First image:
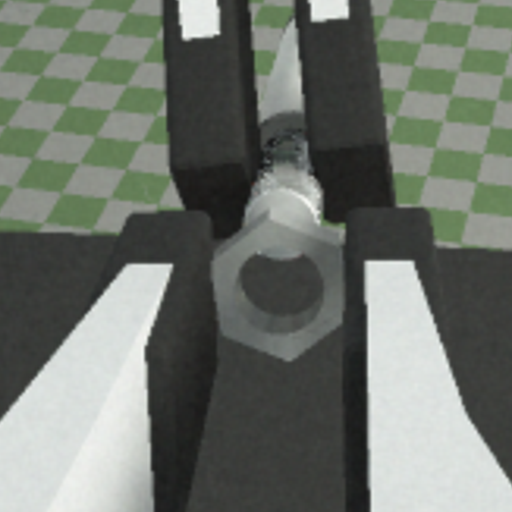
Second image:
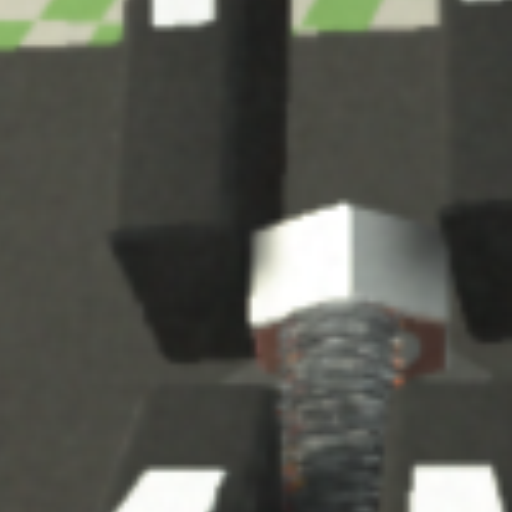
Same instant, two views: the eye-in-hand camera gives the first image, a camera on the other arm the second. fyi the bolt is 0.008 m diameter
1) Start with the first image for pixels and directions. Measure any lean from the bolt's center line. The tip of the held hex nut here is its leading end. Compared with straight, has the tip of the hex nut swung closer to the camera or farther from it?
farther

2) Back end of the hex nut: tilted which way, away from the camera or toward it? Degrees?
Toward the camera, 3°

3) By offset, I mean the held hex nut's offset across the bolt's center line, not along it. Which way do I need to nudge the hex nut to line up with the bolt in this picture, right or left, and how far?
Left, 1.0 mm

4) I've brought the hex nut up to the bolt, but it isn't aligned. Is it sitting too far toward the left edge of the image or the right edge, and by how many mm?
The right edge, 1.0 mm

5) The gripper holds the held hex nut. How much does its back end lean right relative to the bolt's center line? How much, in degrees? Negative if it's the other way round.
-1

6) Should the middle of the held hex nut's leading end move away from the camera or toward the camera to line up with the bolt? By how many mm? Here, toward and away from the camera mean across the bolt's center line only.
Toward, 4.9 mm

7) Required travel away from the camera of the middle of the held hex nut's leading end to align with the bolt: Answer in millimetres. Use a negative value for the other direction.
-4.9

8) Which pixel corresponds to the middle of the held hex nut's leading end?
(282, 274)

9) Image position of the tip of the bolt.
(281, 226)

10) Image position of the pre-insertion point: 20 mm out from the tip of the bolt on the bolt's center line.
(270, 283)

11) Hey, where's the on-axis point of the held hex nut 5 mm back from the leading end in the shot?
(280, 286)

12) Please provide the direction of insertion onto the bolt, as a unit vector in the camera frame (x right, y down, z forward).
[0.02, -0.24, 0.97]

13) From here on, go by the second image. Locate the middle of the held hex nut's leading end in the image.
(352, 349)

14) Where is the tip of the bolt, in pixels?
(340, 320)

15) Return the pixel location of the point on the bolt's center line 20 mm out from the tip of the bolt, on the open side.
(345, 59)

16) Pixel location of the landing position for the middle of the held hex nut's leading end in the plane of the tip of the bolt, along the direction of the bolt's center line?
(352, 356)

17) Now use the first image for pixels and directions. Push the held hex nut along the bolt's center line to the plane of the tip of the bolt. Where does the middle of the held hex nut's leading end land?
(283, 273)
